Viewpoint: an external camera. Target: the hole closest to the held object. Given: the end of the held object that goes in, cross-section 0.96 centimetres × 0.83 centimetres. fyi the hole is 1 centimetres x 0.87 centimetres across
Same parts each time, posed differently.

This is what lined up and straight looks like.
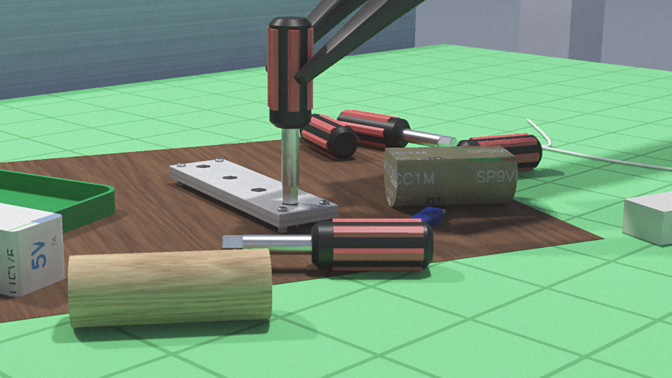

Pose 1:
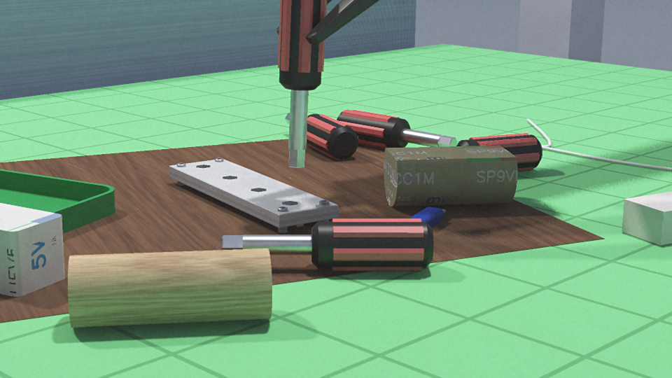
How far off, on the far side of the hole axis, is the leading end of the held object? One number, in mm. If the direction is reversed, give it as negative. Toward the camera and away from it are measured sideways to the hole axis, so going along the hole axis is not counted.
+1.8

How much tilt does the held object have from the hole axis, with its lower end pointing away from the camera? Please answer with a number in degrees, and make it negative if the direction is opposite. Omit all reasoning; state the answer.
-2

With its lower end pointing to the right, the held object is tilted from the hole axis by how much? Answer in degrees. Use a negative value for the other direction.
-2

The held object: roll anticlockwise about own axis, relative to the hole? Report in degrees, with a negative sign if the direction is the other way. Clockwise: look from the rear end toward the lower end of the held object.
0
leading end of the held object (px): (296, 166)

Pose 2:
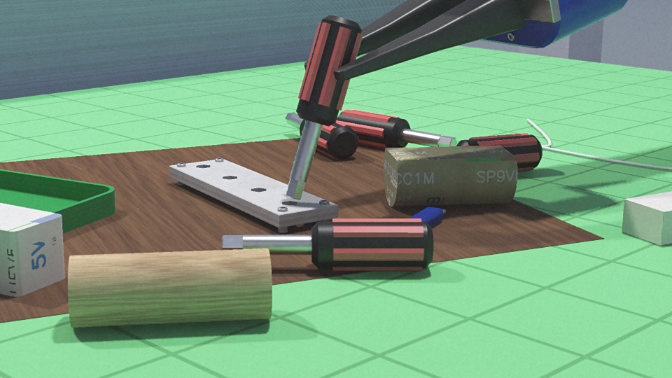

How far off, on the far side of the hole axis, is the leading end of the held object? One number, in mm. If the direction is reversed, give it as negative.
-1.0

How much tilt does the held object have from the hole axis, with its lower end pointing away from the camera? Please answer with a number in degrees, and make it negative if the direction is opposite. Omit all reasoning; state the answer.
-10

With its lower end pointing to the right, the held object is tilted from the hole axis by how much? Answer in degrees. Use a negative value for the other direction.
-16

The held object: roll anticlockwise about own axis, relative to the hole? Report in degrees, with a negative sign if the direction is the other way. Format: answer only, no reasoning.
0
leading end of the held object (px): (292, 197)
